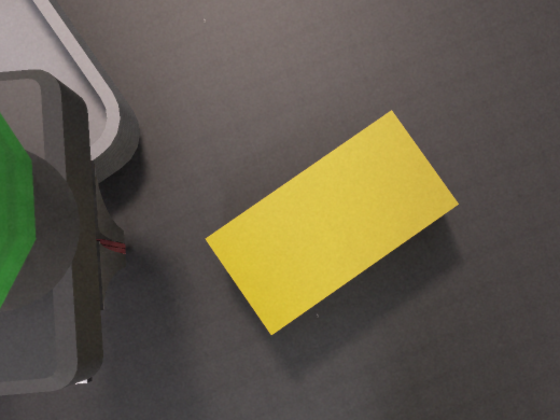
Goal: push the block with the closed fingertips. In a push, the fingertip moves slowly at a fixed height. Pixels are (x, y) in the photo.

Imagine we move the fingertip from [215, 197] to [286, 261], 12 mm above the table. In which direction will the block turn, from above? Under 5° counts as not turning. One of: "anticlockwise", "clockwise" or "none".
anticlockwise
